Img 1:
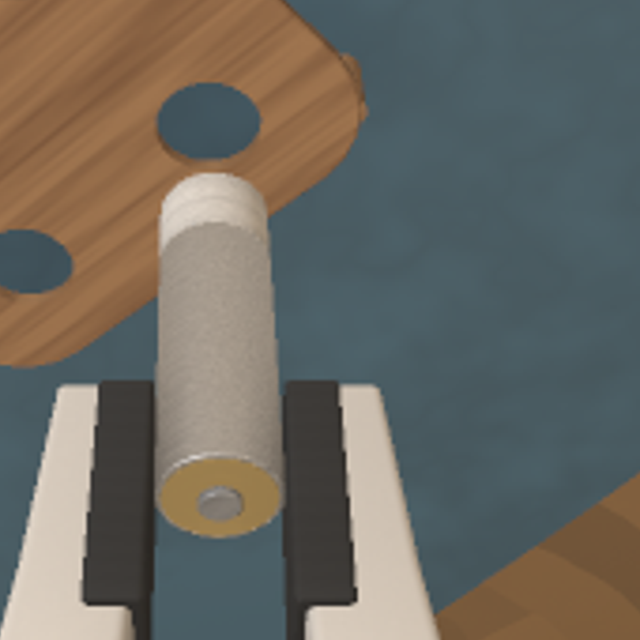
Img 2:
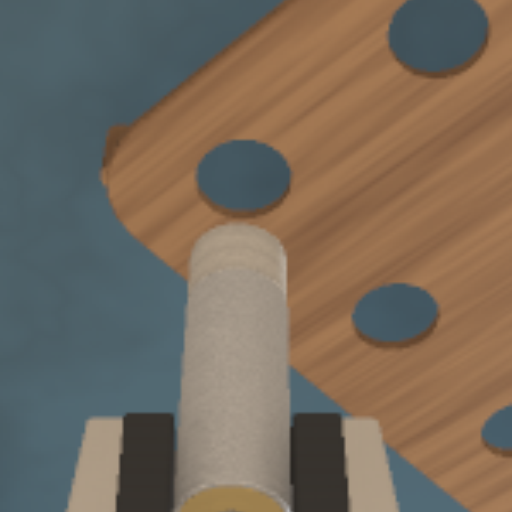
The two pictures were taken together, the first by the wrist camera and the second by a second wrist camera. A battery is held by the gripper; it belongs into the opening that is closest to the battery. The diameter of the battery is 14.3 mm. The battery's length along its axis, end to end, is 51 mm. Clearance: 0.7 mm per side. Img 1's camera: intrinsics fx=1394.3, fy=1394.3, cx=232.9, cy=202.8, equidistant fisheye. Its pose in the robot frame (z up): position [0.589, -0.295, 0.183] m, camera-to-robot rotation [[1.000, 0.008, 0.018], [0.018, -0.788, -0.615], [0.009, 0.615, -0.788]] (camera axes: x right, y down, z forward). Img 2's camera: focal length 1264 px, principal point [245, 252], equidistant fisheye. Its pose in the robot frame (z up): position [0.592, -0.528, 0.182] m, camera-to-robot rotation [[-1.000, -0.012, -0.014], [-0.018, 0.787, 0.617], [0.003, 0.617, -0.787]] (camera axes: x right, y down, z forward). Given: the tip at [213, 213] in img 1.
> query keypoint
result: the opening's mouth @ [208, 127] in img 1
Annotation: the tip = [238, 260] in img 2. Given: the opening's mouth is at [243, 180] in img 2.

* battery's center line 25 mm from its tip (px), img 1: [216, 341]
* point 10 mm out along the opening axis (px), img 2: [243, 216]
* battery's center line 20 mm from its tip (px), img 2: [236, 352]
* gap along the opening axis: 20.7 mm
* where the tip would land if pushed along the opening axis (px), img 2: [238, 180]
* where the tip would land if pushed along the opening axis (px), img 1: [214, 126]
